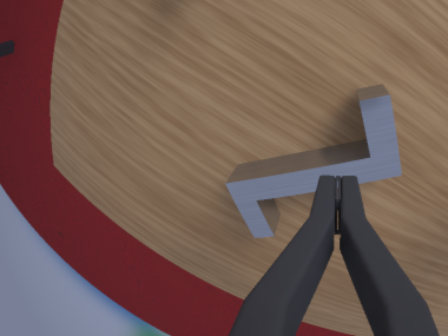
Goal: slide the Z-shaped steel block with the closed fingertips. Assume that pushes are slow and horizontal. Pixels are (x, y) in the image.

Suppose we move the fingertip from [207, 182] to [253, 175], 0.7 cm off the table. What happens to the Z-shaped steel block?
It slides along with almost no turn.
